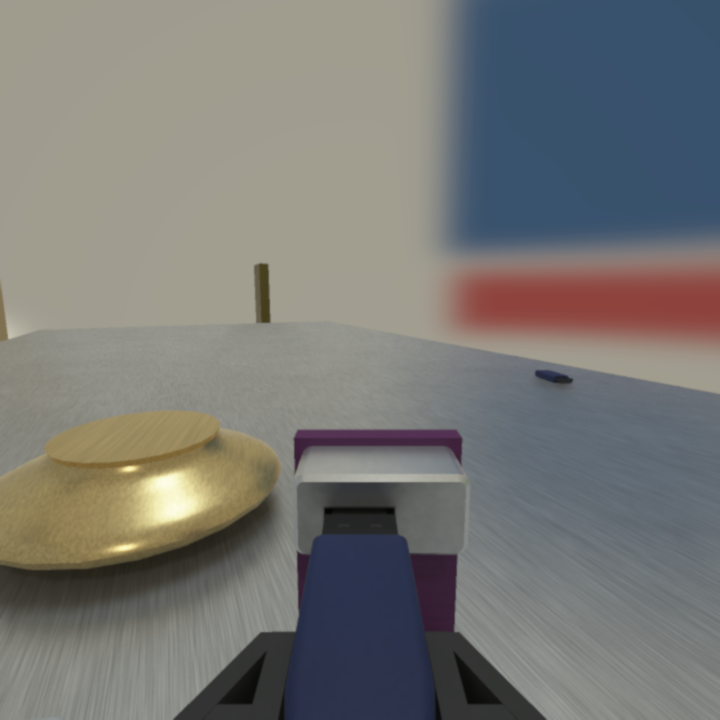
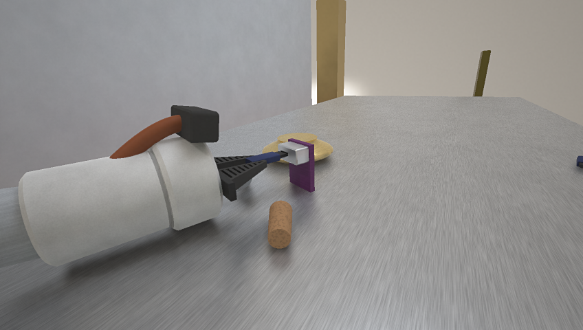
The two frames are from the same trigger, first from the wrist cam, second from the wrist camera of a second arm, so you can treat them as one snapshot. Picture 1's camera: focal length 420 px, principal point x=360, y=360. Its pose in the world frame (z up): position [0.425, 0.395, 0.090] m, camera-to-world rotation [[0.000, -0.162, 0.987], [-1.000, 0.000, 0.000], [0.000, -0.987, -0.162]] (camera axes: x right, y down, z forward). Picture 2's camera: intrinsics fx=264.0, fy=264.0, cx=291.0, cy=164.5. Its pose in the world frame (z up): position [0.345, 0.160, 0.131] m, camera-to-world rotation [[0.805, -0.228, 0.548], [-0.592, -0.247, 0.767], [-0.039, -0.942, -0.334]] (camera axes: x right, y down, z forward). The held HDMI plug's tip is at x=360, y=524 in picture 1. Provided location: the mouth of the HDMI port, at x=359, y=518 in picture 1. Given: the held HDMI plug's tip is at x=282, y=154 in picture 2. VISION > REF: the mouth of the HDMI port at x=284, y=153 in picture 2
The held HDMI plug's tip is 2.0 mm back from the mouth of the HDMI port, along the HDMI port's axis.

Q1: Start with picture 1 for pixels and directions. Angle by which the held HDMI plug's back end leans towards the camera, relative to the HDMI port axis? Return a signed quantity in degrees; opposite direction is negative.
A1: 0
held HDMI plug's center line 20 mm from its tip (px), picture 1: x=360, y=596
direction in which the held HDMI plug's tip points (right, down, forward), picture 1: [0.00, -0.16, 0.99]
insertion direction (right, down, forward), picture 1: [0.00, -0.16, 0.99]
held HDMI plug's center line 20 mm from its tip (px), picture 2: x=267, y=158
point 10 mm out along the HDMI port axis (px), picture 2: x=276, y=155
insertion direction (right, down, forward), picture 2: [0.80, -0.23, 0.55]
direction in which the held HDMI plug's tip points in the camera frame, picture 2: [0.80, -0.23, 0.55]
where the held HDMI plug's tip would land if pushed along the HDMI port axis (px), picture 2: x=284, y=153
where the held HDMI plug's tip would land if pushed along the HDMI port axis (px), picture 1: x=360, y=519
